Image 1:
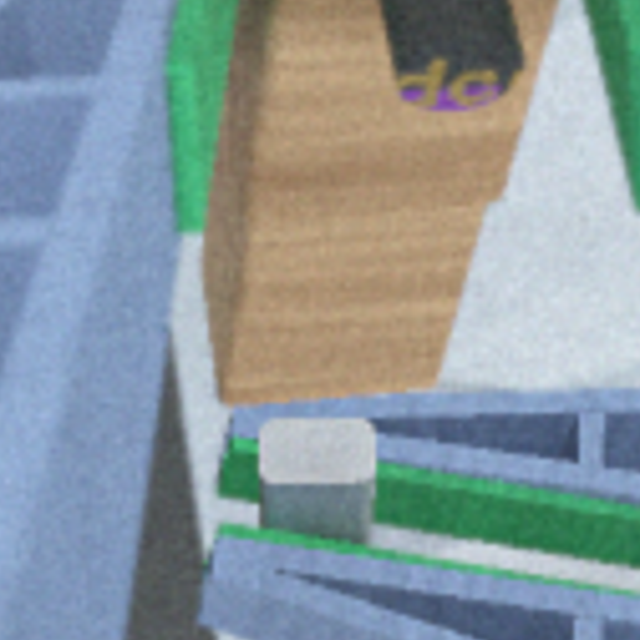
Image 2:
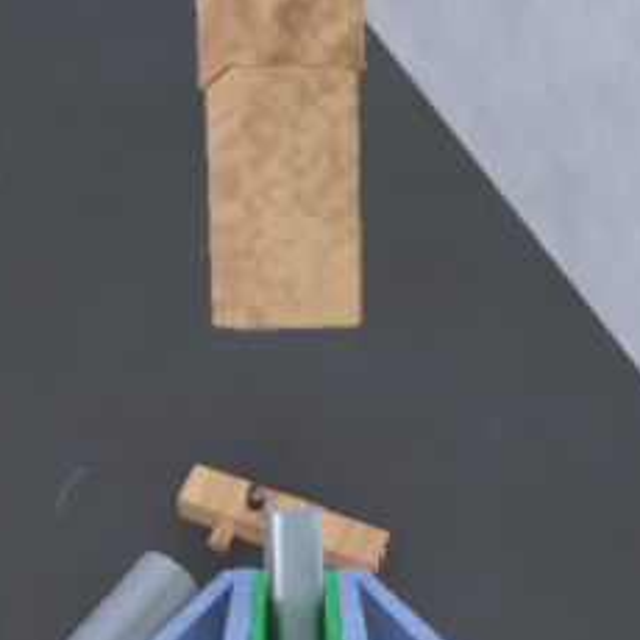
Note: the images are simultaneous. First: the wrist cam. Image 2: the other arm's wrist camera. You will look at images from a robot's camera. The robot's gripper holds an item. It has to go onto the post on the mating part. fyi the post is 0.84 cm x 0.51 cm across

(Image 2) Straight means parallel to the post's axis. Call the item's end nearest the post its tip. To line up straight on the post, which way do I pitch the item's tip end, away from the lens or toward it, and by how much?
Toward the lens, 6°
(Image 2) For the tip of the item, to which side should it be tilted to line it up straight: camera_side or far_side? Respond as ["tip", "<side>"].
["tip", "camera_side"]
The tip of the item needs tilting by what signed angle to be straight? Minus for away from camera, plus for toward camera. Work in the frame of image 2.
+6°
